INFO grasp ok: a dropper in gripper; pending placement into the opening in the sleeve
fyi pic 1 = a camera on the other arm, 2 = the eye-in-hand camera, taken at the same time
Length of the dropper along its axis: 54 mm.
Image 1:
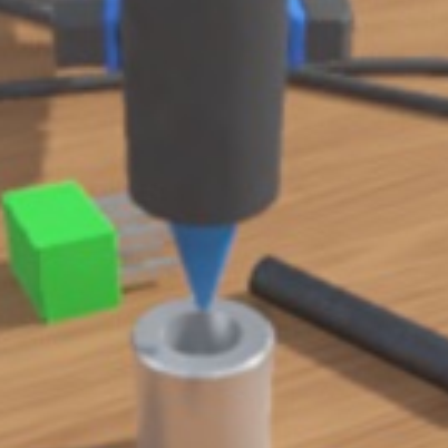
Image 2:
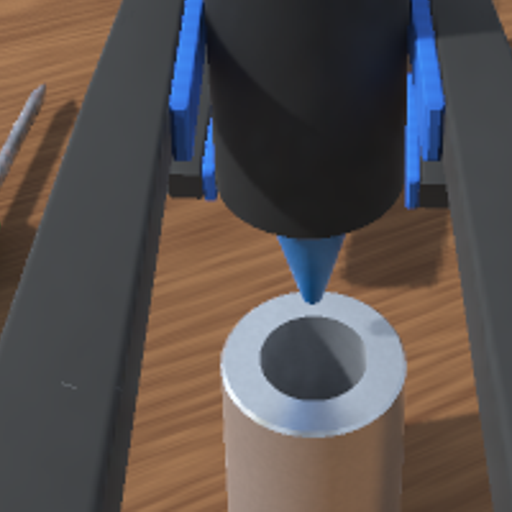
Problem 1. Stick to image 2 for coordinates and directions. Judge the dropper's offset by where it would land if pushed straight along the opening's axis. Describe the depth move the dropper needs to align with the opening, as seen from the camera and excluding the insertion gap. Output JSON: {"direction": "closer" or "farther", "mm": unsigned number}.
{"direction": "closer", "mm": 3}

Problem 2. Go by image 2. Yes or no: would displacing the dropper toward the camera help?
Yes

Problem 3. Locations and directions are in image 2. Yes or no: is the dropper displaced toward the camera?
No
